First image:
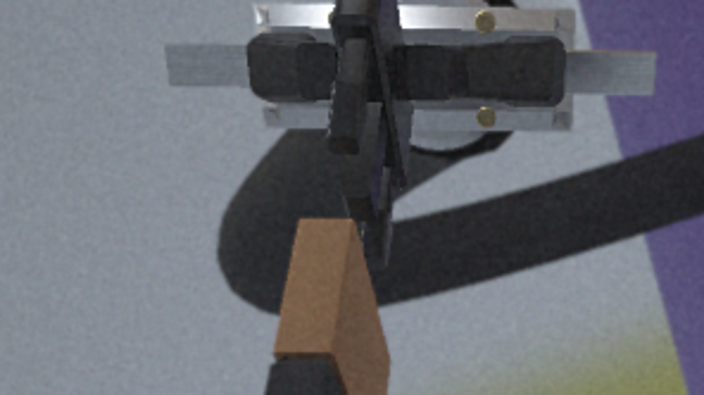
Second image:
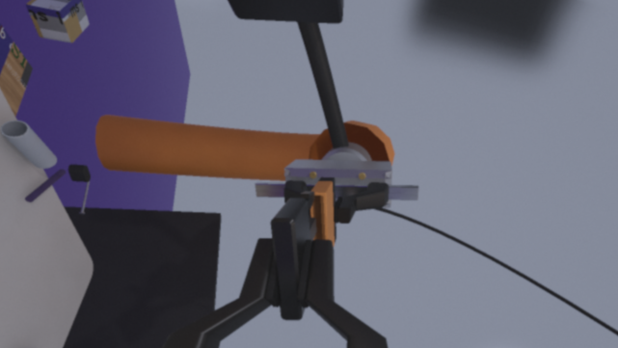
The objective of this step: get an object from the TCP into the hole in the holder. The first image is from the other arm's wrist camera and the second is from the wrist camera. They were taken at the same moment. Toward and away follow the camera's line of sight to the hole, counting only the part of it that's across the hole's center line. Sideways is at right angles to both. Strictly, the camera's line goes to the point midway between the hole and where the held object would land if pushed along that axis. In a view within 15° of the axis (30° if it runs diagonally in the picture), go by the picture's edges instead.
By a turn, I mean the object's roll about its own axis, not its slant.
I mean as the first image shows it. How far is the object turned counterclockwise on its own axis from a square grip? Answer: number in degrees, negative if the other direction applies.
0
